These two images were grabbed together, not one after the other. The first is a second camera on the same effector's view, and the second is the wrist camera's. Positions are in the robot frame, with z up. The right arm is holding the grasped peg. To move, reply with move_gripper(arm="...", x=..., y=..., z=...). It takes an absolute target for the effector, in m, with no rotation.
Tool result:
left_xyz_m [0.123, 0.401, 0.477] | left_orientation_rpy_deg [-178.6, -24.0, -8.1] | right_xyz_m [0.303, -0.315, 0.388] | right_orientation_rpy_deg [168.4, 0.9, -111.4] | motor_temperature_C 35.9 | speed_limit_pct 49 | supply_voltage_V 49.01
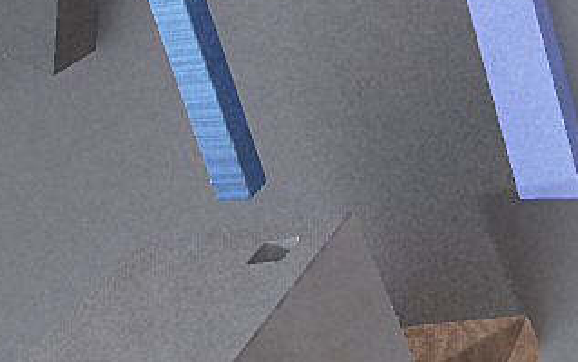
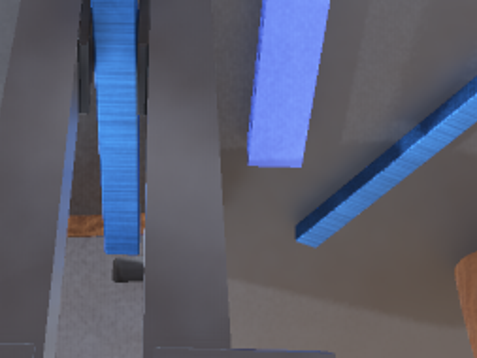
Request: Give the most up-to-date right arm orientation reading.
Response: [168.4, 0.9, -111.4]
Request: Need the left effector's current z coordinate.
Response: 0.477
